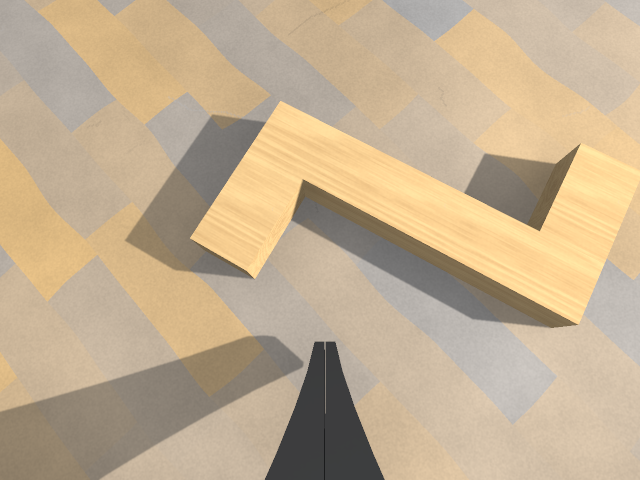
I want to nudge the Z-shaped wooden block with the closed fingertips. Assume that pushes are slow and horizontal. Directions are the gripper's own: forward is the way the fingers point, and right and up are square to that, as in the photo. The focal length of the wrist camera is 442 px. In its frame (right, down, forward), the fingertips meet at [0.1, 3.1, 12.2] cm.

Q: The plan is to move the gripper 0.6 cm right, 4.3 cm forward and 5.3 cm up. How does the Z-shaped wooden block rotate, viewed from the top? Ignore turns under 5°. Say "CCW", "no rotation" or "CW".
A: CW

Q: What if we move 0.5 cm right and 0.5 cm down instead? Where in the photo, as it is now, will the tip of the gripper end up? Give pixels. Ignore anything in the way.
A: [344, 369]

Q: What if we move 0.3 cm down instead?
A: [325, 361]
